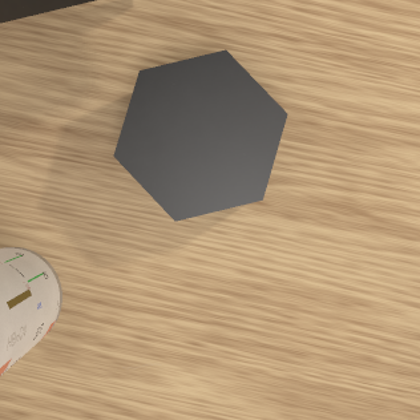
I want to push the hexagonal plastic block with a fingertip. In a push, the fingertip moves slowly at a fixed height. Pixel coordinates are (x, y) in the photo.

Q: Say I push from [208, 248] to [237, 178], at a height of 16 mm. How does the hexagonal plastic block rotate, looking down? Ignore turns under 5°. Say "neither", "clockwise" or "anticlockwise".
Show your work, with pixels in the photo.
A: In the photo, it goes mostly up.
The center of mass is at [202, 137].
The push's line passes right of the center of mass.
Pushing up, right of the center of mass, turns it counterclockwise.
Answer: anticlockwise
